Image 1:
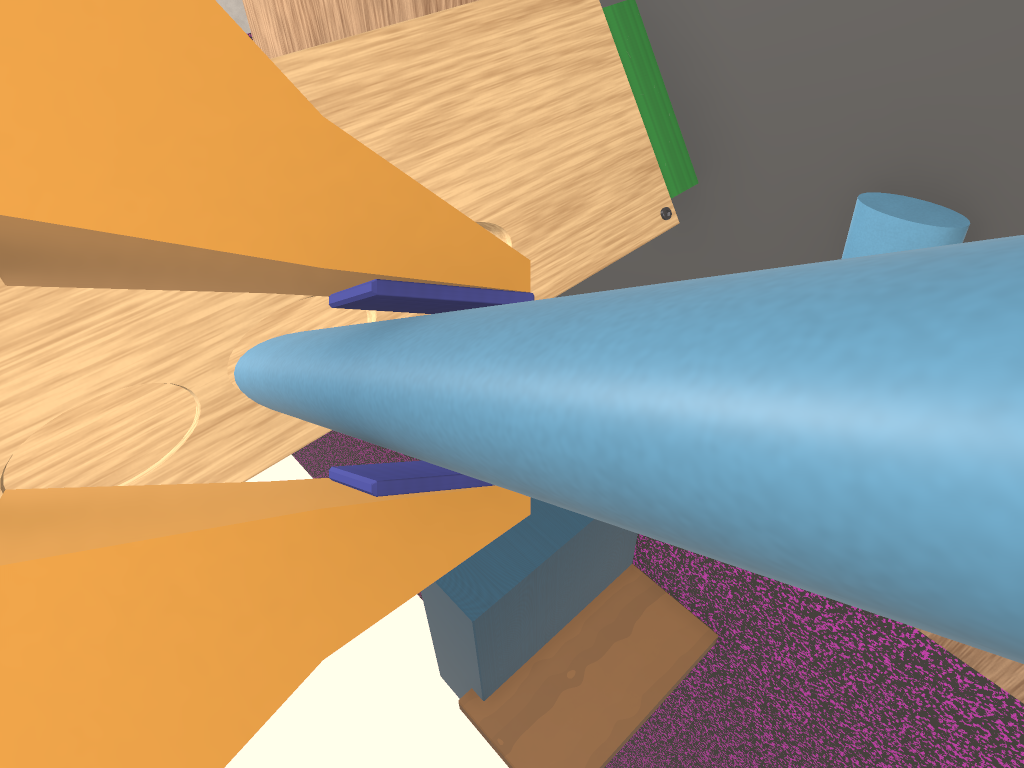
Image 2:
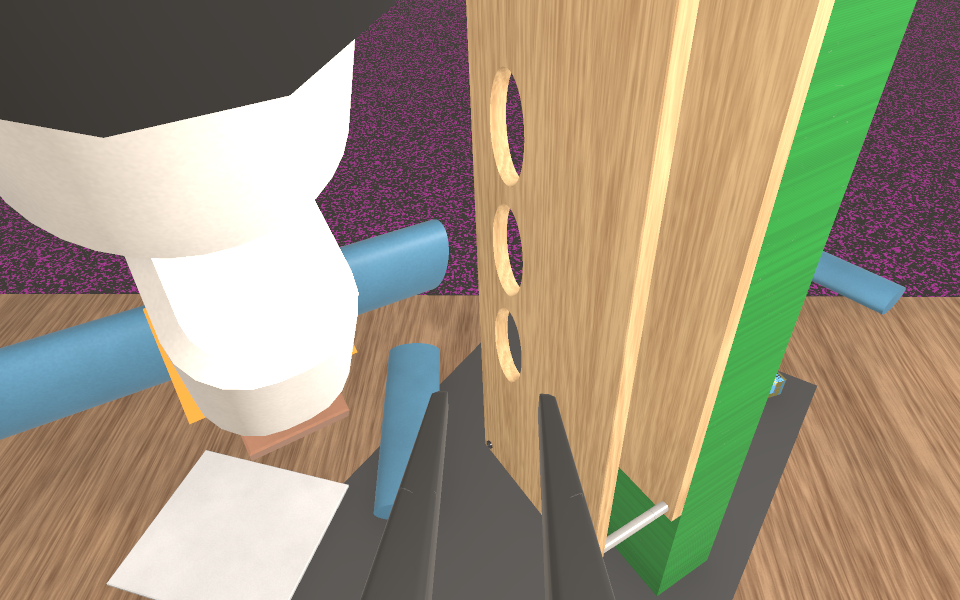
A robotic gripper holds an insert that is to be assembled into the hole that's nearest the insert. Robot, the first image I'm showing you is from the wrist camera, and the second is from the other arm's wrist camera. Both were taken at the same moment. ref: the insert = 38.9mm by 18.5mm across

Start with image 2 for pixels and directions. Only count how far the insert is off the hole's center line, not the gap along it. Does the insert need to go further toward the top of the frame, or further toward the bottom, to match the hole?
Further toward the bottom
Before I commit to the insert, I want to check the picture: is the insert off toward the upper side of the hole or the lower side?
It's off toward the upper side in the picture.
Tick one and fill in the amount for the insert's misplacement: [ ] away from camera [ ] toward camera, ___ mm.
Away from camera, 0.9 mm
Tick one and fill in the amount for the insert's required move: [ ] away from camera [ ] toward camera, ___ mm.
Toward camera, 0.9 mm
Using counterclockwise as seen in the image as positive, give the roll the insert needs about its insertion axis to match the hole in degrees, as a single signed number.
29
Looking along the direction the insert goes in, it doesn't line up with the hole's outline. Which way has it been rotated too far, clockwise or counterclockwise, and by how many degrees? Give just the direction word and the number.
clockwise 29
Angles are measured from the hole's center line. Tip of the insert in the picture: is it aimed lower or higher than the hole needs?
lower
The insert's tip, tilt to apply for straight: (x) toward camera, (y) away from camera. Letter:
x
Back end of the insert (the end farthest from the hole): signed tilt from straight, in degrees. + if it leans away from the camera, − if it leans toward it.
-2°
